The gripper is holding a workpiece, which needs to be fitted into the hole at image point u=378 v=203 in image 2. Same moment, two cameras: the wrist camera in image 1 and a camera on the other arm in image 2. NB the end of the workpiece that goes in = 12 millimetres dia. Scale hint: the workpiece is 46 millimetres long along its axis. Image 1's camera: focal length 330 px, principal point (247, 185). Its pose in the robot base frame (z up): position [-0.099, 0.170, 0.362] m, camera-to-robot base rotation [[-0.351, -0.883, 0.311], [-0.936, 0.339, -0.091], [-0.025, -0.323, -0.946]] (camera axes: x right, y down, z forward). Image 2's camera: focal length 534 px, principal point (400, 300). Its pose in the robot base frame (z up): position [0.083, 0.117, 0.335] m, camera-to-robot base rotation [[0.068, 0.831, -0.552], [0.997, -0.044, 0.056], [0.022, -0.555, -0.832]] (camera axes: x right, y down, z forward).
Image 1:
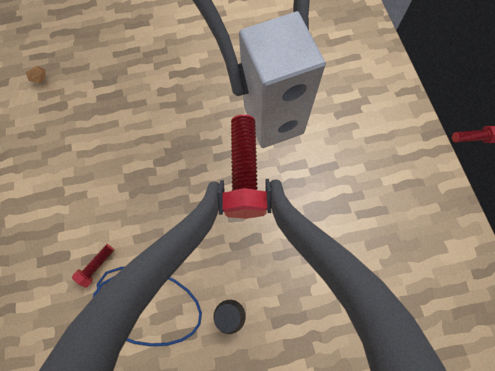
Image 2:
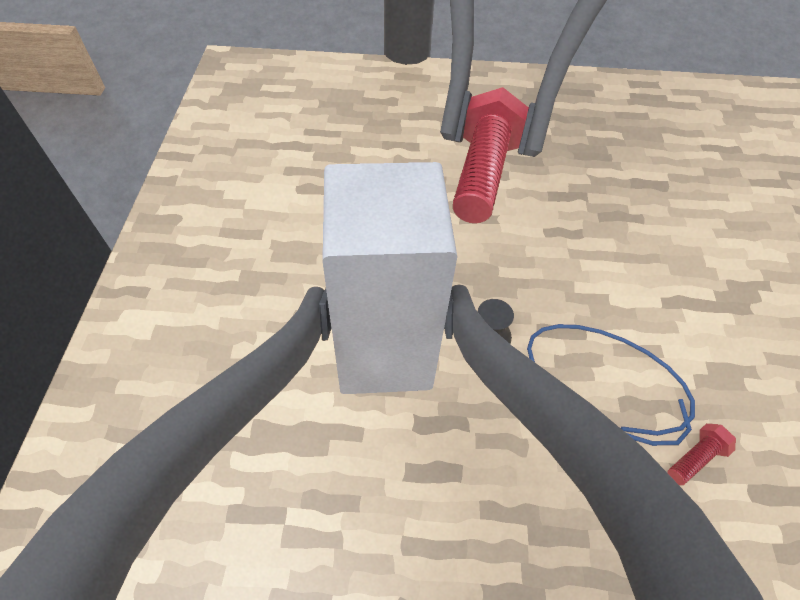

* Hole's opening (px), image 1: (294, 92)
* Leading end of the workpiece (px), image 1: (243, 120)
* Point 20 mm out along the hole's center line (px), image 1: (311, 128)
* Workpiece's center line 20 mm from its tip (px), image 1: (244, 159)
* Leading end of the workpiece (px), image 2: (471, 209)
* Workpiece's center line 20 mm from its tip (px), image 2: (484, 164)
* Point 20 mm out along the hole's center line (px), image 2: (375, 155)
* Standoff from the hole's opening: 0.0019 m
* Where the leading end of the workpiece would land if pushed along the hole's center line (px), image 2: (472, 214)
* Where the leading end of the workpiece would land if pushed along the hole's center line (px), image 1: (241, 116)

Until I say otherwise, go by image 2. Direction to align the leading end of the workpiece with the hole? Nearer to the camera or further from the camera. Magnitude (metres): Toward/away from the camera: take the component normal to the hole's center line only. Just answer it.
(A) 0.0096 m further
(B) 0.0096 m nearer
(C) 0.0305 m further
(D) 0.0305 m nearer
B

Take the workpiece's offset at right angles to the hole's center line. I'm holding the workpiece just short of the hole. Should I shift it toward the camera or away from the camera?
I should shift it toward the camera.

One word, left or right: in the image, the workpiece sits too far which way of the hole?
right

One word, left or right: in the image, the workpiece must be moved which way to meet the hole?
left

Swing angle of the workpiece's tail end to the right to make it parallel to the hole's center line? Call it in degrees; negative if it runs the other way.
-19

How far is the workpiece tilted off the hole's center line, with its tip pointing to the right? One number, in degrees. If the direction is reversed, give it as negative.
-19
